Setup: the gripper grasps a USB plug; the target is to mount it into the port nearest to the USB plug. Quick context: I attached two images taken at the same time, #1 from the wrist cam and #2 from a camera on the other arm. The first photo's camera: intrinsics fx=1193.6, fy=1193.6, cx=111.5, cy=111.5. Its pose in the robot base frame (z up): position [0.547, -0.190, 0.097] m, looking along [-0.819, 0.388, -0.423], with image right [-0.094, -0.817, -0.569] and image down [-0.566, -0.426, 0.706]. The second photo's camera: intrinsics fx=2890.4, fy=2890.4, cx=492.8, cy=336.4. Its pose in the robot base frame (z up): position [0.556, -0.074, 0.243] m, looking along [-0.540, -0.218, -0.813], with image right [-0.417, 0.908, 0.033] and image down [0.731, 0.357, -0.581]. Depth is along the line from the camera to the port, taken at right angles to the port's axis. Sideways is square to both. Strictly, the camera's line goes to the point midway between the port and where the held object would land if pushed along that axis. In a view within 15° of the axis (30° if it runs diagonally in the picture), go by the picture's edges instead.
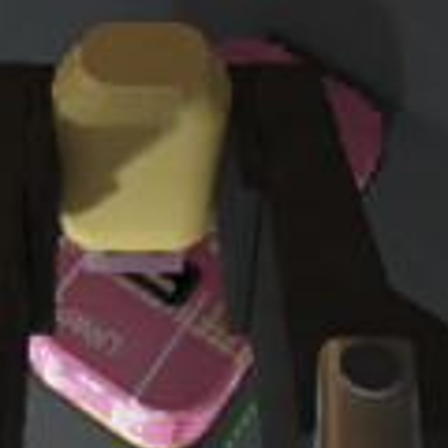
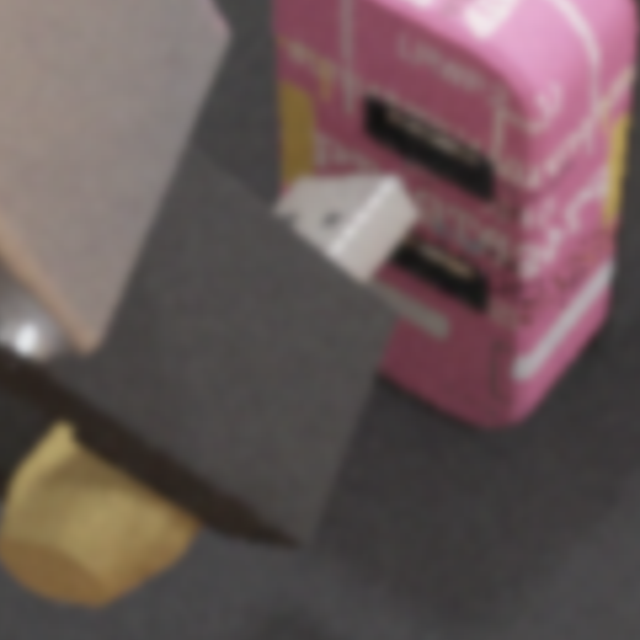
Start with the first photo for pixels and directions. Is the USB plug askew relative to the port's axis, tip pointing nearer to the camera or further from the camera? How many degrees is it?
1 degree nearer
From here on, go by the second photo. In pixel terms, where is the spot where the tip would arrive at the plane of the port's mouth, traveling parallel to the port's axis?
[429, 117]
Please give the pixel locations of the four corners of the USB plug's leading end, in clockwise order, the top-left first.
[300, 175], [395, 175], [421, 214], [325, 214]
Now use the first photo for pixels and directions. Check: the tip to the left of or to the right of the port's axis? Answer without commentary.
Left
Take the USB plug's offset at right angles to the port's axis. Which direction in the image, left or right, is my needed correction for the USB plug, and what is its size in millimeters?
Right, 1.9 mm
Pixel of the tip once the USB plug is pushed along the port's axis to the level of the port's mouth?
[129, 286]
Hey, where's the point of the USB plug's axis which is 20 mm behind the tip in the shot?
[137, 179]
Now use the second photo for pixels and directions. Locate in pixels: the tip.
[360, 195]
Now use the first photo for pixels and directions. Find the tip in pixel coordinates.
[133, 255]
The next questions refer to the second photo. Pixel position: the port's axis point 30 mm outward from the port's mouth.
[227, 373]
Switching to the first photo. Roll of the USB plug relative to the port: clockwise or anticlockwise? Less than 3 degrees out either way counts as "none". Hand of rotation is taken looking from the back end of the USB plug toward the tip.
Anticlockwise
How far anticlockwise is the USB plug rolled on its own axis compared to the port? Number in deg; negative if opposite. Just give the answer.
35
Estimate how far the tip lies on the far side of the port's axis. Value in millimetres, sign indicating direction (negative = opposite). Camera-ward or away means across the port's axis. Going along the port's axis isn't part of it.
-3.8
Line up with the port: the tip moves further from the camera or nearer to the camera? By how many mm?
3.8 mm further
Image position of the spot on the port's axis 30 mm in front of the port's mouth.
[163, 158]
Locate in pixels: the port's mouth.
[147, 262]
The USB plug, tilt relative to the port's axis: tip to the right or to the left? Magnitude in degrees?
2 degrees right
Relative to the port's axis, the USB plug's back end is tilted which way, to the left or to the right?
Left
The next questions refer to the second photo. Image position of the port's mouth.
[428, 148]
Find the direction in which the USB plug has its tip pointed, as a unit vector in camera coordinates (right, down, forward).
[0.52, -0.69, 0.51]
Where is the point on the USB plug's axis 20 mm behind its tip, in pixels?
[228, 354]
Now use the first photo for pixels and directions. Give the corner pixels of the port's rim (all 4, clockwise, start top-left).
[119, 223], [196, 273], [176, 302], [98, 251]
